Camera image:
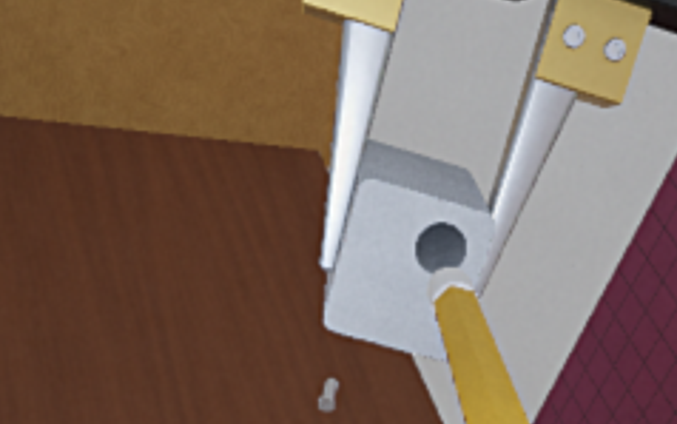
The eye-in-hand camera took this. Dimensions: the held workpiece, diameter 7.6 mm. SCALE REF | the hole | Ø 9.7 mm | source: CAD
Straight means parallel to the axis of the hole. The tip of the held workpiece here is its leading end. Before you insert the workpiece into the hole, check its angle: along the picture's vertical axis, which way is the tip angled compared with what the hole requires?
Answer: Down
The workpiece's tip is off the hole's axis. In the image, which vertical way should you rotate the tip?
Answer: Up
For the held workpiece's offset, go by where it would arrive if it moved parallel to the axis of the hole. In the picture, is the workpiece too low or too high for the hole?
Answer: It's too low in the picture.
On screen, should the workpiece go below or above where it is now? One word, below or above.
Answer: above
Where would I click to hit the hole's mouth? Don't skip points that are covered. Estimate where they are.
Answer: (440, 249)
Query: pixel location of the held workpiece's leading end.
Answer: (449, 288)
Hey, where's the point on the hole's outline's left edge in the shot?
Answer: (414, 249)
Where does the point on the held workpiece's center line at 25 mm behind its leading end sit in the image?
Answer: (462, 328)
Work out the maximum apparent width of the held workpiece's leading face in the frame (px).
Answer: 34
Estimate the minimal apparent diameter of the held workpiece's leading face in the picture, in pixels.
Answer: 32
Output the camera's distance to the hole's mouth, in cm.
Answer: 21.7 cm
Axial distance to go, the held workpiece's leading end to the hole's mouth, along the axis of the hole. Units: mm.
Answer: Unclear from nearly end-on: probably 14 to 37 mm. A look from the side would help.
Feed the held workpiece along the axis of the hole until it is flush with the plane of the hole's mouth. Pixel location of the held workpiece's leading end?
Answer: (440, 257)
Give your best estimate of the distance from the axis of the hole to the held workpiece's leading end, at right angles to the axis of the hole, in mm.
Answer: 1.6
